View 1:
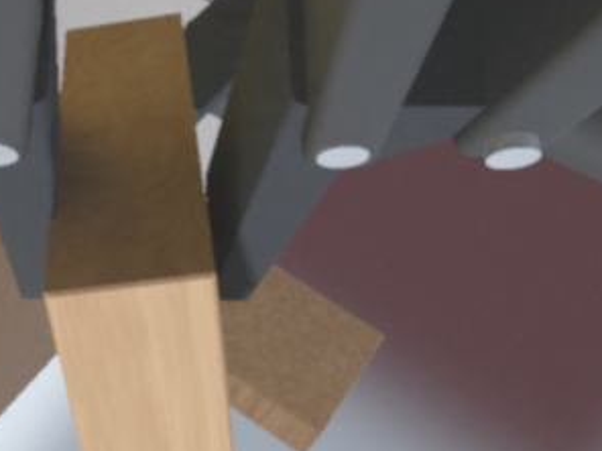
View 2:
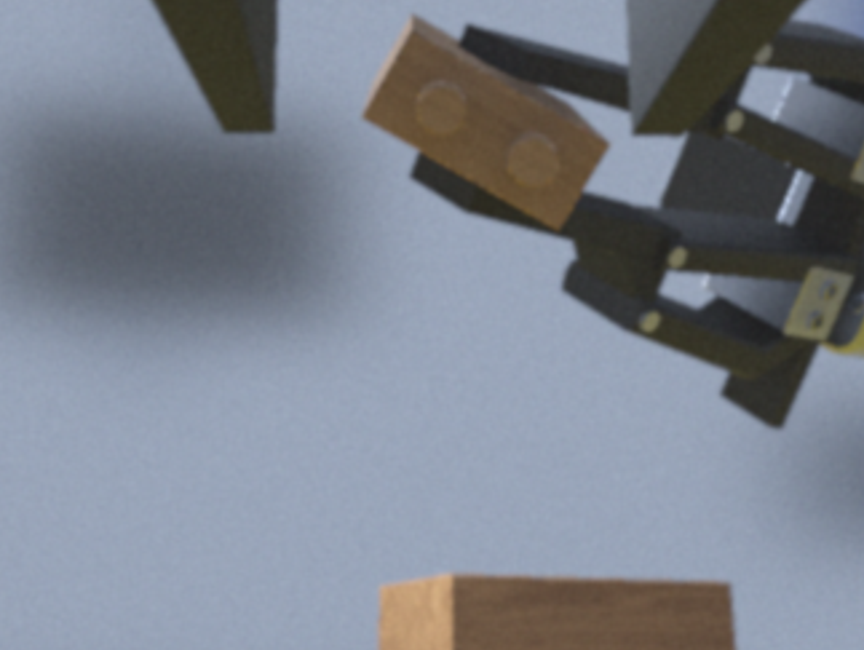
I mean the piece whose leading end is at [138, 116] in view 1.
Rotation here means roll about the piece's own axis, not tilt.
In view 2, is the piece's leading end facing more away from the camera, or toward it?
Toward

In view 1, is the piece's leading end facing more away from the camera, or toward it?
Away

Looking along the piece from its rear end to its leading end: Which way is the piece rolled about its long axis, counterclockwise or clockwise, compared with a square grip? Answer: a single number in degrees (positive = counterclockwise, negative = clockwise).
+10

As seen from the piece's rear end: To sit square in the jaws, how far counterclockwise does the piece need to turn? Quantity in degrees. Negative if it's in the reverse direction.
-10
